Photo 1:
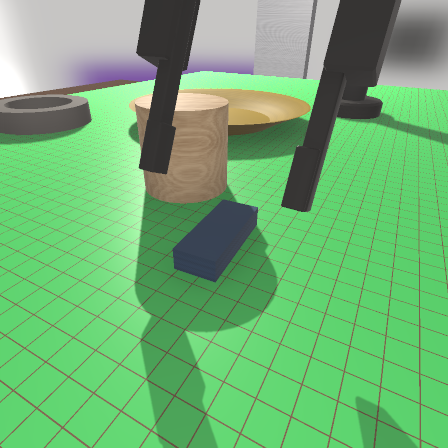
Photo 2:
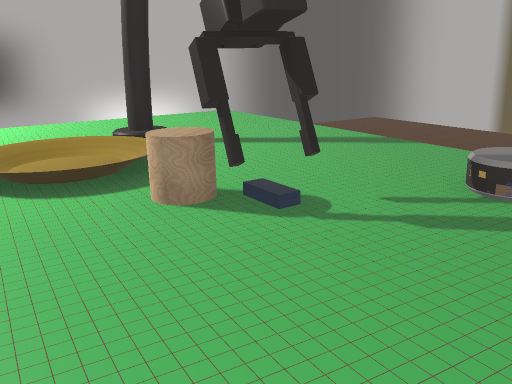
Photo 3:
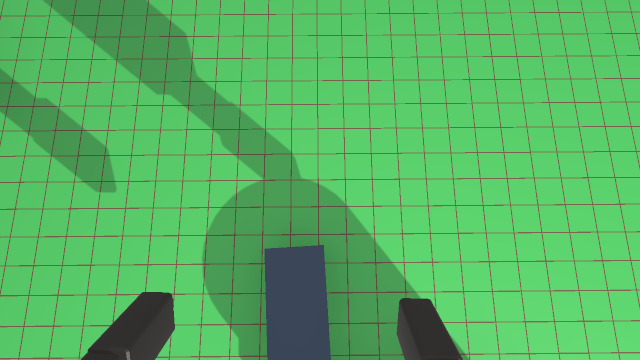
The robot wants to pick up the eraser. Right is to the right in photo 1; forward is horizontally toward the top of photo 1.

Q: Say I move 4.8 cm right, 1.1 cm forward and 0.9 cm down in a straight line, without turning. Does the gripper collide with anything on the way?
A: No.
